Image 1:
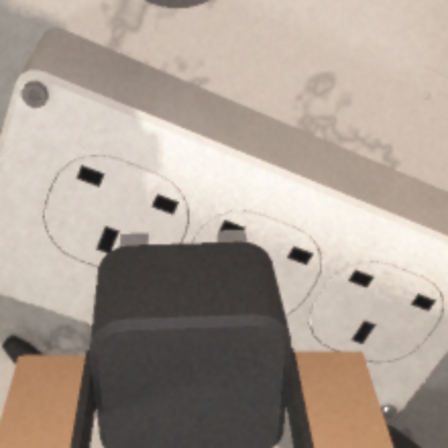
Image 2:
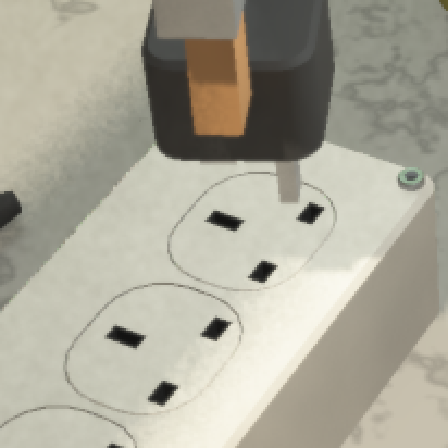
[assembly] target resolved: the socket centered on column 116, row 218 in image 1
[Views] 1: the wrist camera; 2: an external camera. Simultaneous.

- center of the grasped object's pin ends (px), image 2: (253, 159)
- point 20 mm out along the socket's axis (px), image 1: (111, 254)

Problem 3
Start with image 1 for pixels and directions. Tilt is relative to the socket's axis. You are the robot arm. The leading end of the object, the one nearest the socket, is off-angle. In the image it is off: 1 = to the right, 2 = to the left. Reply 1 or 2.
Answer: 2

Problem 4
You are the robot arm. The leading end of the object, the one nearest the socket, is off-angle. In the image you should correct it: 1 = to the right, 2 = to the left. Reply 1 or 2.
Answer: 1
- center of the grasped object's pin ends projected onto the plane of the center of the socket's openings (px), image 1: (183, 199)

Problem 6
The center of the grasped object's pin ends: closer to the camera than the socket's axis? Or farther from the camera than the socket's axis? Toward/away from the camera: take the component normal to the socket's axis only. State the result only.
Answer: closer

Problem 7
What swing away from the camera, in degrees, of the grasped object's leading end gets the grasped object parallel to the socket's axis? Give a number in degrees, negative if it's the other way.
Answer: +1
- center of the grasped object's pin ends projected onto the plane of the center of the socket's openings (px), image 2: (266, 287)
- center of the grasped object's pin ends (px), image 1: (183, 273)
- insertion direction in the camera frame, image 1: [0.00, -0.59, 0.81]
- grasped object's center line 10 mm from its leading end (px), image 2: (249, 126)
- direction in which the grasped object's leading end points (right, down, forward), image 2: [0.04, 0.78, 0.62]

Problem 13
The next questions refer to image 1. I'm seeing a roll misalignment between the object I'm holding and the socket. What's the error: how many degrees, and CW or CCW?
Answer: 24° CCW
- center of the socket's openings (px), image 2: (252, 230)
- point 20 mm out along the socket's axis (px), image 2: (245, 166)
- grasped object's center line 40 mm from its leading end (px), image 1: (190, 385)
